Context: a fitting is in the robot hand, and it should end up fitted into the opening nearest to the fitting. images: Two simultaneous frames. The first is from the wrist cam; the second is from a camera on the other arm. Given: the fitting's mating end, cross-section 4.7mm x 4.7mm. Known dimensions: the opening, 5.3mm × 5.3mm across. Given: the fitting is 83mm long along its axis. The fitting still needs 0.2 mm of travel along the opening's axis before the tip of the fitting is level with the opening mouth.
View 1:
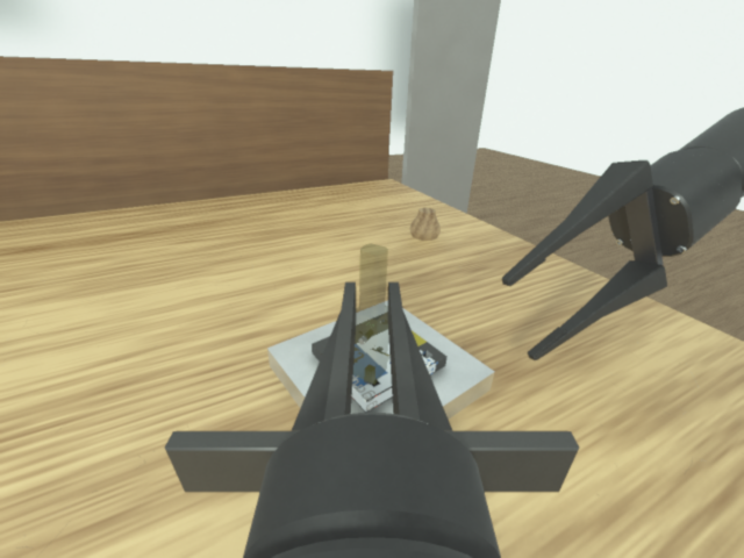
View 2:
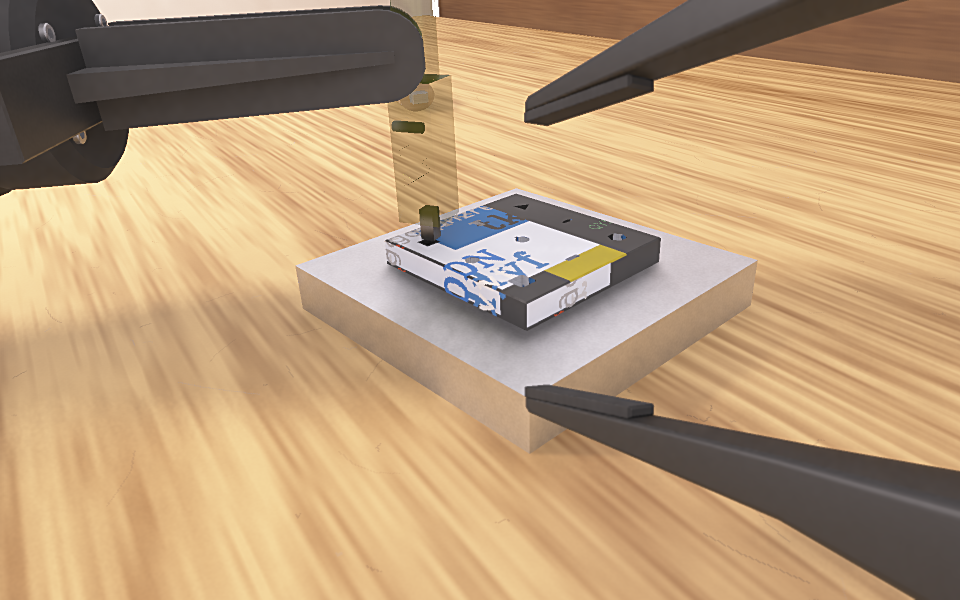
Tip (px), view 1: x=369, y=381
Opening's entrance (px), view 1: x=374, y=382
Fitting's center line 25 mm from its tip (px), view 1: x=370, y=347
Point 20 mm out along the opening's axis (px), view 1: x=375, y=355
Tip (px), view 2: x=431, y=237
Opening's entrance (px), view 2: x=428, y=241
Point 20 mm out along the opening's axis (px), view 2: x=423, y=180
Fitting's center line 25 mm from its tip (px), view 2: x=425, y=161
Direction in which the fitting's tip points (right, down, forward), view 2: [0.04, 0.89, 0.46]
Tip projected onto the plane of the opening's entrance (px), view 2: x=431, y=238
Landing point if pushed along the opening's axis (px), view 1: x=369, y=381

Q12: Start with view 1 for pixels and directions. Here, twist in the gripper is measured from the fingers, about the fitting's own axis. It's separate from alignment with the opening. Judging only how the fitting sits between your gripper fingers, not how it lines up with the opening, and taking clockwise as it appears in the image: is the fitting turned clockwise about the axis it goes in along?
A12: Yes

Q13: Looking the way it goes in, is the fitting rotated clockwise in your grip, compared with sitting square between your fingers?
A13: Yes

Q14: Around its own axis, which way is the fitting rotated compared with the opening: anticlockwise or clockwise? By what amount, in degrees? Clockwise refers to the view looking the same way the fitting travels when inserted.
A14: Unclear from this view: somewhere between 14° anticlockwise and 47° anticlockwise. A closer look or another angle would help.

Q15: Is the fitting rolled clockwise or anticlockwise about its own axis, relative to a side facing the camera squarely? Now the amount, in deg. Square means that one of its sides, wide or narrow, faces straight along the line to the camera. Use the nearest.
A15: Hard to tell from this view: somewhere between 51° clockwise and 5° clockwise. I'd look again from closer, or from another side.

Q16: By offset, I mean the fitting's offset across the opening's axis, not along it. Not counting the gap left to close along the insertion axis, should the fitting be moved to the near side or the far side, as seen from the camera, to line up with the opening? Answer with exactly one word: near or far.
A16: near

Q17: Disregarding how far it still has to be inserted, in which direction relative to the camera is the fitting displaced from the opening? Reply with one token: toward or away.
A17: away
